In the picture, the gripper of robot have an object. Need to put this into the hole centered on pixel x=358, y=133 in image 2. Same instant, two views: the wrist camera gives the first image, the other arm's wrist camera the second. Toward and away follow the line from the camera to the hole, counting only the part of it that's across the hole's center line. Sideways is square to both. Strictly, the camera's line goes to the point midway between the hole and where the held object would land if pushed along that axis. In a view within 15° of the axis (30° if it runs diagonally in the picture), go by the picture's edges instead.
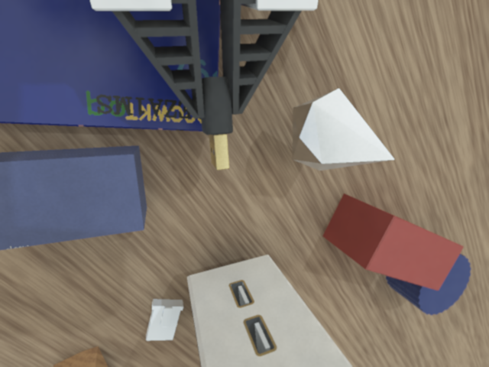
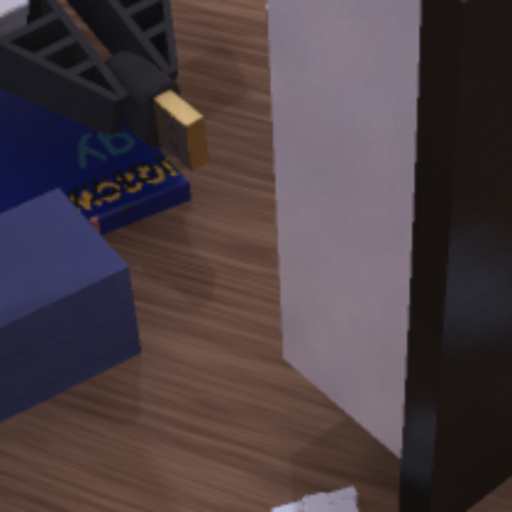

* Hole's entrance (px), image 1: (259, 333)
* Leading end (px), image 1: (220, 166)
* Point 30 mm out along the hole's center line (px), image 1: (251, 249)
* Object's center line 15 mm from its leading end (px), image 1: (216, 123)
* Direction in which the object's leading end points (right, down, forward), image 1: [0.05, 0.96, 0.29]
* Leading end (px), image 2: (198, 144)
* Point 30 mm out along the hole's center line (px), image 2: (244, 55)
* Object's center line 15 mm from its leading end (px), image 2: (156, 109)
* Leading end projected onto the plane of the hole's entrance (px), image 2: (357, 268)
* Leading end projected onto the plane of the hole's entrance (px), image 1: (233, 275)

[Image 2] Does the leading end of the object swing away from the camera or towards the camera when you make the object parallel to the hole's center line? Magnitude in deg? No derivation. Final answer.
1 degree away

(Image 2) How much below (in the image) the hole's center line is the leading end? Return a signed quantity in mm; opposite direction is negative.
18.6

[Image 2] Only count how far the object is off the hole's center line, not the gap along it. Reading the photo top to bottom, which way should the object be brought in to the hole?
Toward the top

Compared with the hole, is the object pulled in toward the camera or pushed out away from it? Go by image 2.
Pushed out

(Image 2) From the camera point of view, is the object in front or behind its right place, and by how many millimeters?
Behind, 24.3 mm
